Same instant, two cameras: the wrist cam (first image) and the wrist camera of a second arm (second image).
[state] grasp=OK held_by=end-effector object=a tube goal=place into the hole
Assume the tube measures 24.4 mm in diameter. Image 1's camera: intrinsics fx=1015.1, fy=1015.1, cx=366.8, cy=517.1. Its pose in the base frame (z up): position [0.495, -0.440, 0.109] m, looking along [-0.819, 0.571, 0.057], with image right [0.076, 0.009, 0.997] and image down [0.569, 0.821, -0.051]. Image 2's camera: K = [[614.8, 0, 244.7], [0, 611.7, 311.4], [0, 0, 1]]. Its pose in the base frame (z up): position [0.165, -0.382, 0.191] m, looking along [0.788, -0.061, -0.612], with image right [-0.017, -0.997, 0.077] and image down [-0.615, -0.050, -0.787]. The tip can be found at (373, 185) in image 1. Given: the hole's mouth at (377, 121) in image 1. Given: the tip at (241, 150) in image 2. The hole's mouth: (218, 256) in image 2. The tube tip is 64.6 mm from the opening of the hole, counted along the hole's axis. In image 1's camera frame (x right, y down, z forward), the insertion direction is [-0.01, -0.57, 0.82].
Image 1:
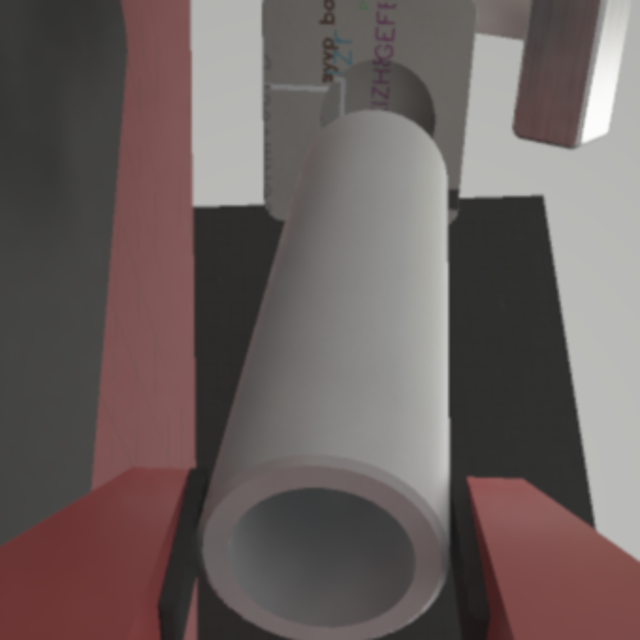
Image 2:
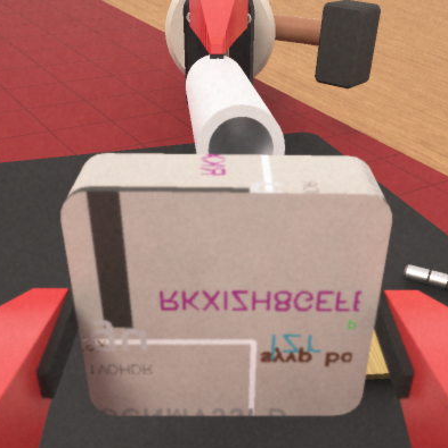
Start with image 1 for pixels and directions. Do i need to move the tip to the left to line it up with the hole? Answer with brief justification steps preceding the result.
Tip at (373, 185), hole at (377, 121)
Gap along the axis ≈ 64.6 mm
Pushed straight in, it lands at (367, 95)
Its miss has a component of 10.4 px to the left
Scale that way ≈ 4.56 px/mm
Offset = 10.4 / 4.56 = 2.3 mm
Final answer: no

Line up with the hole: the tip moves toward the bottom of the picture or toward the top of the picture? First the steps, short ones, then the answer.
Tip at (373, 185), hole at (377, 121)
Gap along the axis ≈ 64.6 mm
Pushed straight in, it lands at (367, 95)
Its miss has a component of 26.0 px toward the top of the picture
Scale that way ≈ 4.79 px/mm
Offset = 26.0 / 4.79 = 5.4 mm
Final answer: down

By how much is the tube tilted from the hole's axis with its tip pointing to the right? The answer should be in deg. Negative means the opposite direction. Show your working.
Tip at (373, 185)
50 mm back along its center line: (352, 338)
If it were straight, that would be at (380, 306)
The difference has a component of 28.7 px to the left
At about 7.91 px/mm, that's 28.7 / 7.91 = 3.6 mm
Its tail end leans asin(3.6 / 50) = 4° that way, so its tip points to the right
Final answer: 4

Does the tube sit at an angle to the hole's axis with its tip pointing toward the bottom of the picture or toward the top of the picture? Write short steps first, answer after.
Tip at (373, 185)
50 mm back along its center line: (352, 338)
If it were straight, that would be at (380, 306)
The difference has a component of 32.8 px toward the bottom of the picture
At about 7.36 px/mm, that's 32.8 / 7.36 = 4.5 mm
Its tail end leans asin(4.5 / 50) = 5° that way, so its tip points toward the top of the picture
Final answer: up
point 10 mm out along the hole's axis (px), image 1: (378, 133)
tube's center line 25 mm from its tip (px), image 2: (232, 127)
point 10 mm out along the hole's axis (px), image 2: (219, 232)
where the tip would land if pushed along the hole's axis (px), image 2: (246, 268)

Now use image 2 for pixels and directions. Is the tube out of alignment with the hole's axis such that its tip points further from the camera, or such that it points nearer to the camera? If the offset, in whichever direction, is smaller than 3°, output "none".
nearer

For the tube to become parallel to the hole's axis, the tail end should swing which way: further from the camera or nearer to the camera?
nearer
